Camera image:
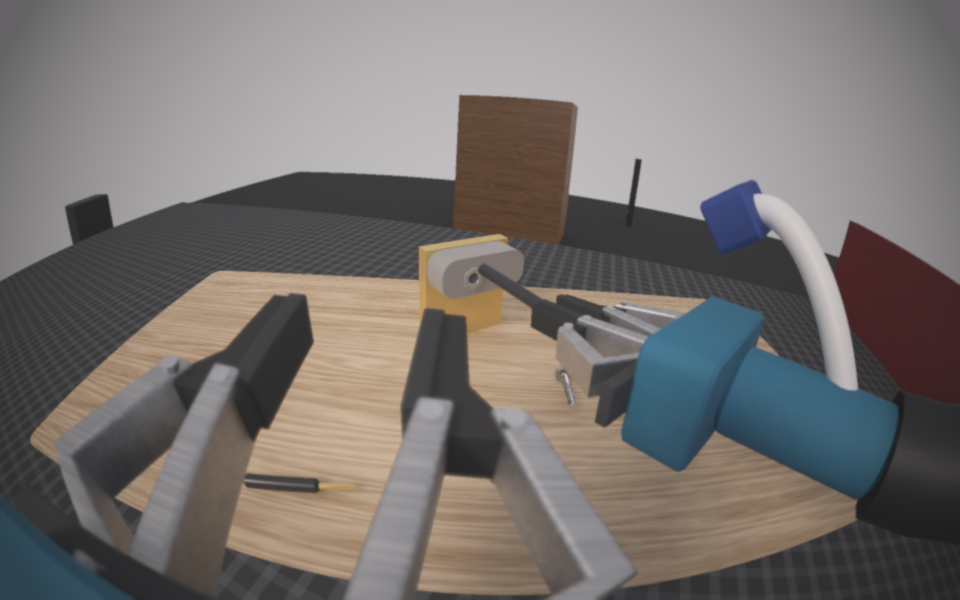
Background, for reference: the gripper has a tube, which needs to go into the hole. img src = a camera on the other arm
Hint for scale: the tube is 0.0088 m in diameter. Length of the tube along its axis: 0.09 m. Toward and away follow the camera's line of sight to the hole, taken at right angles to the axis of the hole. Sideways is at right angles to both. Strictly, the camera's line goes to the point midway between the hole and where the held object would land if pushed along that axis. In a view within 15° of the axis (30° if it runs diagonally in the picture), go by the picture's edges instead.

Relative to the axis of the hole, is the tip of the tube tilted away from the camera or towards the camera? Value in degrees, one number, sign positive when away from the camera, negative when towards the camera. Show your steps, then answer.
If it were straight, the tube would be seen about 41° from end-on
It's seen about 40° from end-on
Its rear end leans 41 - 40 = 1° towards the camera, so its tip points away from the camera
=> +1

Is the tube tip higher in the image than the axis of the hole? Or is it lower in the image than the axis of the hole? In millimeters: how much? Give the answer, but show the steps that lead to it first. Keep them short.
Tip at (483, 269), hole at (473, 278)
Gap along the axis ≈ 10.4 mm
Pushed straight in, it lands at (475, 264)
Its miss has a component of 13.0 px up in the image
Scale that way ≈ 1.31 px/mm
Offset = 13.0 / 1.31 = 9.9 mm
=> Higher, 9.9 mm

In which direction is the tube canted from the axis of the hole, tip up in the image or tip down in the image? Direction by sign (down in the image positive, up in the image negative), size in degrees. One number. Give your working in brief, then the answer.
Tip at (483, 269)
50 mm back along its center line: (525, 296)
If it were straight, that would be at (527, 295)
The difference has a component of 1.2 px down in the image
At about 1.55 px/mm, that's 1.2 / 1.55 = 0.8 mm
Its rear end leans asin(0.8 / 50) = 1° that way, so its tip points up in the image
=> -1

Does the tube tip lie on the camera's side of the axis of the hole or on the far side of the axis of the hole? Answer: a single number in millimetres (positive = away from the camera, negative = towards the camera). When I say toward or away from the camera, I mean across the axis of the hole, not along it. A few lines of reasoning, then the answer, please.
Tip at (483, 269), hole at (473, 278)
Gap along the axis ≈ 10.4 mm
Pushed straight in, it lands at (475, 264)
Its miss has a component of 6.5 px towards the camera
Scale that way ≈ 1.0 px/mm
Offset = 6.5 / 1.0 = 6.5 mm
=> -6.5

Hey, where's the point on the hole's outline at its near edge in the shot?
(469, 276)

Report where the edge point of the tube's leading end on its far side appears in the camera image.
(486, 271)

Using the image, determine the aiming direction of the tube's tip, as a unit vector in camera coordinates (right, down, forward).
[-0.54, -0.40, 0.74]

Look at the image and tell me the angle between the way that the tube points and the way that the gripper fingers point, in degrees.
8 deg

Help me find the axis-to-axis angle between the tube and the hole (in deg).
2 deg
